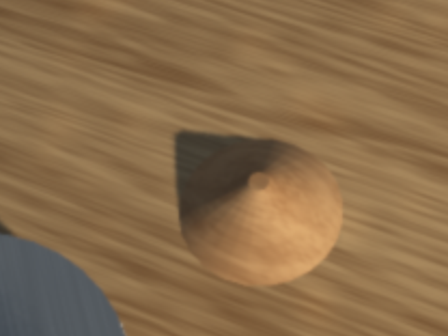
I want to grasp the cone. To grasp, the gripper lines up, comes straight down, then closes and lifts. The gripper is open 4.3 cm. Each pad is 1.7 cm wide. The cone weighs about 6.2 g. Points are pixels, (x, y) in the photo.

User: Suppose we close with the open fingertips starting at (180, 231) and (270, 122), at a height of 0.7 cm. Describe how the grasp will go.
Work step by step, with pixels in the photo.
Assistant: Way in: clear.
The fingers overlap it by 0.8 cm from their tips.
They meet a corner or a slope.
That's too steep for friction to hold.
Answer: It slips out of the fingers as they lift.
